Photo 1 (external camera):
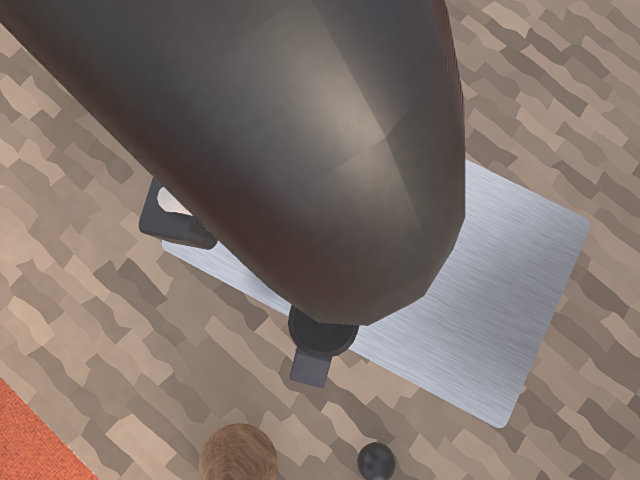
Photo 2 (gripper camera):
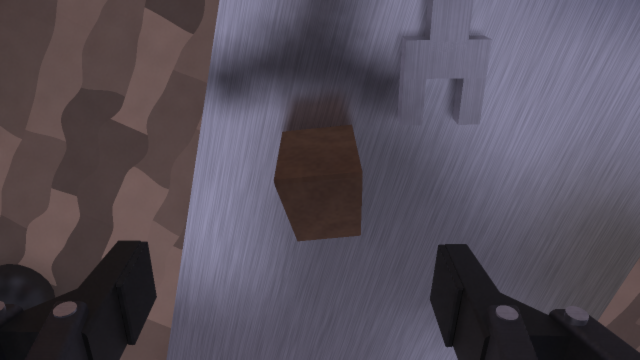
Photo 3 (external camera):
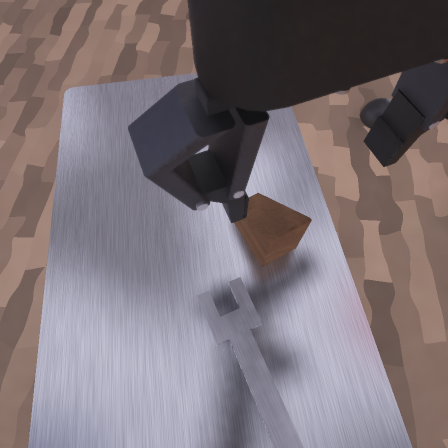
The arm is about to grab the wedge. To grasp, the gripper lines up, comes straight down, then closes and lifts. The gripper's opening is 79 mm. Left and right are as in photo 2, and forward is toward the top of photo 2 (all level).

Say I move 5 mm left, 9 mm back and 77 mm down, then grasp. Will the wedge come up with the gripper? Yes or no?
Yes

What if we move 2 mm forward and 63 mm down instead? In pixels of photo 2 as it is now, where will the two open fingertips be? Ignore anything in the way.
[200, 169] and [398, 172]

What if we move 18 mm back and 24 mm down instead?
[181, 269] and [410, 271]
